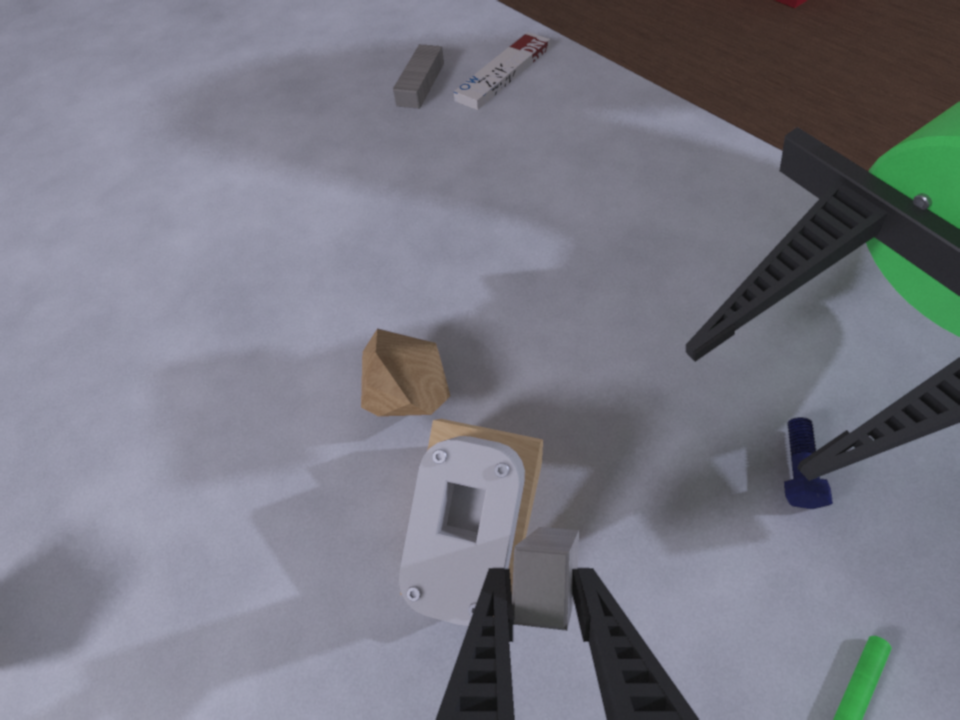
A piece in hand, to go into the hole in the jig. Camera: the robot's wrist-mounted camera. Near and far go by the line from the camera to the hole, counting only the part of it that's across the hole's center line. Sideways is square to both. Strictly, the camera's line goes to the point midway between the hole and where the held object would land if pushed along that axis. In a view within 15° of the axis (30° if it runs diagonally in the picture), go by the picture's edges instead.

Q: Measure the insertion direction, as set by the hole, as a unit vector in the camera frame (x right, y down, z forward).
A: [0.19, 0.05, 0.98]
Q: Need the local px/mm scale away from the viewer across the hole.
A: 3.5
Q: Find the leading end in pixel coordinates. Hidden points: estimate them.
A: [558, 555]
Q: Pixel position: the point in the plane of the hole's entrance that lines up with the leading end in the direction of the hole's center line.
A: [558, 553]
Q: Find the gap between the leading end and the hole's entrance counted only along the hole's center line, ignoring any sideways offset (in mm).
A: 2.3 mm
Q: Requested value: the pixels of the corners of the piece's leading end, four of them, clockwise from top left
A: [541, 529], [576, 532], [575, 582], [540, 579]
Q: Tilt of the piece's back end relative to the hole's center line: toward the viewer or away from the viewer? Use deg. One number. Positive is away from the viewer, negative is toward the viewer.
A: -6
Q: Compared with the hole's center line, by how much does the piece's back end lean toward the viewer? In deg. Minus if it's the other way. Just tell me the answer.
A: +6
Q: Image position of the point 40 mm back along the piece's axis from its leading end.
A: [543, 581]
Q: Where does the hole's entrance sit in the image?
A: [461, 512]
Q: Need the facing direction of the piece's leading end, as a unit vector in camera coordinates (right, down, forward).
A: [0.20, 0.19, 0.96]
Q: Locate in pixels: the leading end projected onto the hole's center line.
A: [459, 514]
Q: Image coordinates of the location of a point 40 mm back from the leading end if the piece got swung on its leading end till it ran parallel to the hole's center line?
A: [547, 610]
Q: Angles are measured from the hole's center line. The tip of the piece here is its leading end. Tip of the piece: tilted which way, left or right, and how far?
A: 5° to the right
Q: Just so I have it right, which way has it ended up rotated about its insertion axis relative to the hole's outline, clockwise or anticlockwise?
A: Anticlockwise
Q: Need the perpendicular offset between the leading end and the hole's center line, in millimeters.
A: 29.3 mm
